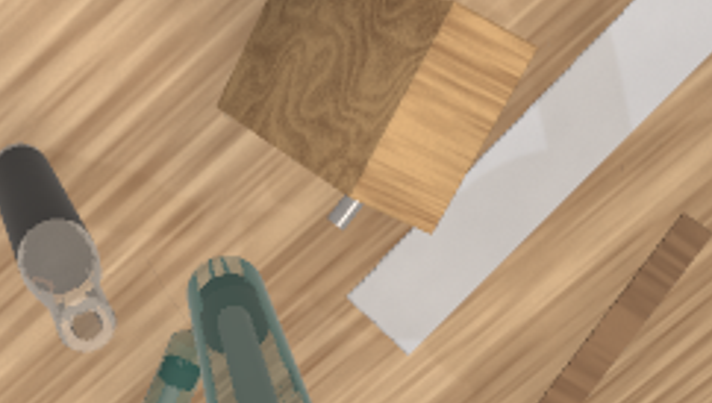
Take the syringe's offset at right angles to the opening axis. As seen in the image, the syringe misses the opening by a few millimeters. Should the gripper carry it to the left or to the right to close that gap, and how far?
To the left, 24.4 mm

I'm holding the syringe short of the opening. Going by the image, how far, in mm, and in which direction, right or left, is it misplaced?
24.4 mm, right

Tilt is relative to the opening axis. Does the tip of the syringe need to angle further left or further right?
Further left

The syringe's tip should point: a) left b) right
a

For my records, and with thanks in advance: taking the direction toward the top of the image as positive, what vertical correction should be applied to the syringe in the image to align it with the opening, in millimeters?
-10.3 mm

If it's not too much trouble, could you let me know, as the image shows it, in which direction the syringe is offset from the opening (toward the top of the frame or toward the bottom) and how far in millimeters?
Toward the top of the frame, 10.3 mm

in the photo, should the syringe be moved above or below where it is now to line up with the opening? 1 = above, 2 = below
2
